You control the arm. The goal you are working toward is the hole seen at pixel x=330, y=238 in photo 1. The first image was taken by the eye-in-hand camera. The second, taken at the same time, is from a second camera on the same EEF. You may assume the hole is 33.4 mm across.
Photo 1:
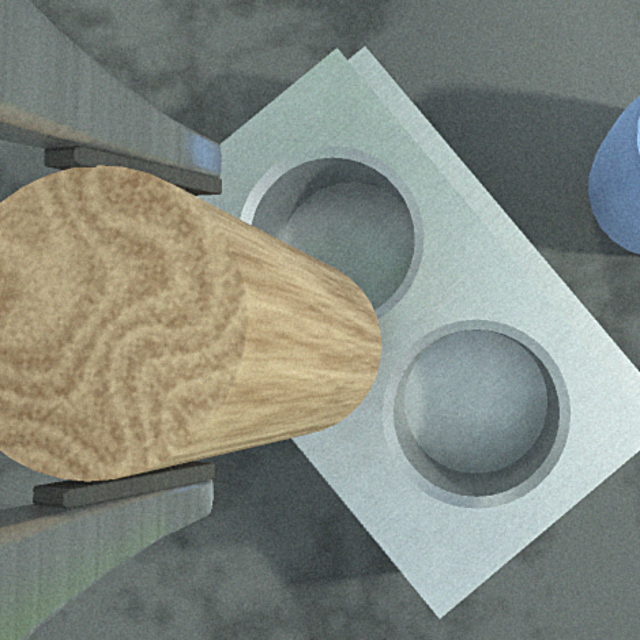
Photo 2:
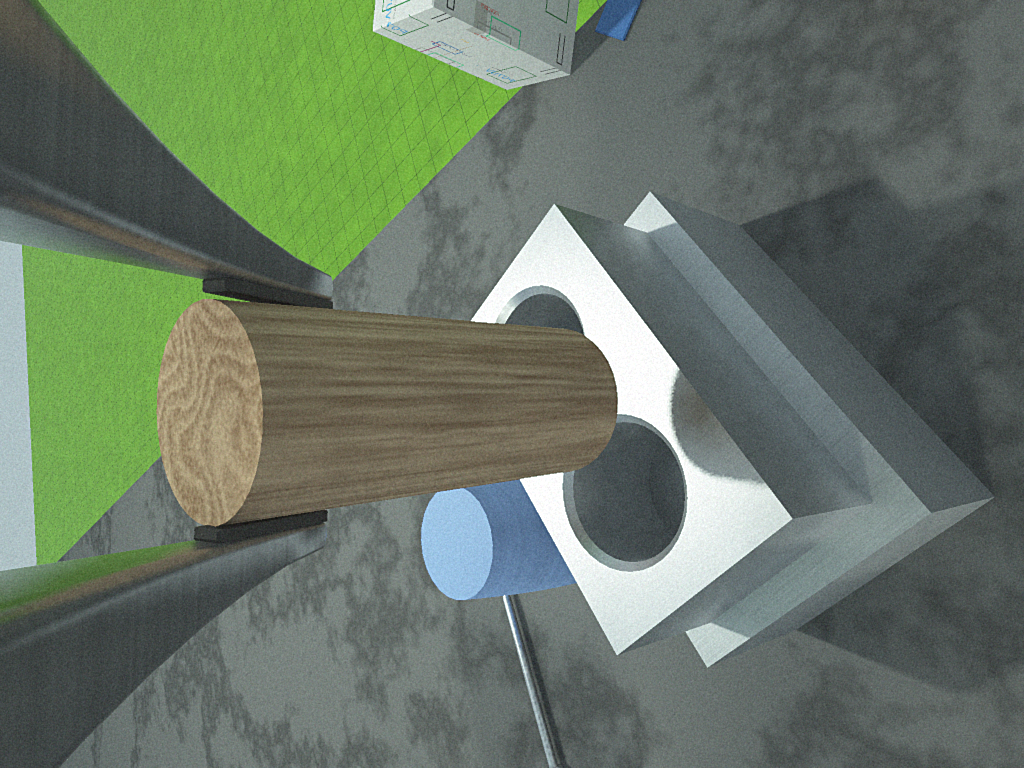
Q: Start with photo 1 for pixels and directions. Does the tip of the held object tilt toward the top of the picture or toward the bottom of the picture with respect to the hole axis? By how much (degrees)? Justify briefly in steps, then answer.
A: Tip at [294, 346]
50 mm back along its center line: [192, 333]
If it were straight, that would be at [222, 352]
The difference has a component of 18.7 px toward the top of the picture
At about 8.05 px/mm, that's 18.7 / 8.05 = 2.3 mm
Its tail end leans asin(2.3 / 50) = 3° that way, so its tip points toward the bottom of the picture
Answer: down, 3°
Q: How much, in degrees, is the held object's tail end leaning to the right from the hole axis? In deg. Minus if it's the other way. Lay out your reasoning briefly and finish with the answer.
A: Tip at [294, 346]
50 mm back along its center line: [192, 333]
If it were straight, that would be at [222, 352]
The difference has a component of 30.3 px to the left
At about 8.02 px/mm, that's 30.3 / 8.02 = 3.8 mm
Its tail end leans asin(3.8 / 50) = 4° that way, so its tip points to the right
Answer: -4
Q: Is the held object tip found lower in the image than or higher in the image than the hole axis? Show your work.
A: Tip at [294, 346], hole at [330, 238]
Gap along the axis ≈ 24.8 mm
Pushed straight in, it lands at [316, 344]
Its miss has a component of 106.1 px toward the bottom of the picture
Scale that way ≈ 5.0 px/mm
Offset = 106.1 / 5.0 = 21.2 mm
Answer: lower
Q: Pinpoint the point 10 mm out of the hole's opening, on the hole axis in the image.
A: [323, 233]
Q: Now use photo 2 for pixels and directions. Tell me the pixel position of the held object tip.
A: [558, 400]
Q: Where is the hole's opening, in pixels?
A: [620, 491]
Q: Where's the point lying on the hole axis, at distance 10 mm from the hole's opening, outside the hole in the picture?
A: [593, 494]
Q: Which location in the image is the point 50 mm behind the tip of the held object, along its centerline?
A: [368, 406]
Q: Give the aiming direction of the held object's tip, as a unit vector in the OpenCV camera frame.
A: [0.67, 0.00, 0.74]
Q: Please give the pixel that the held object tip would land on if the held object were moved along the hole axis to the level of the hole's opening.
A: [628, 402]
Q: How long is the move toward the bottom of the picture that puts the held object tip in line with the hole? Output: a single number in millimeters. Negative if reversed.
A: 21.0
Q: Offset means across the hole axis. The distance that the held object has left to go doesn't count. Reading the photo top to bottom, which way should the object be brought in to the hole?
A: Toward the bottom
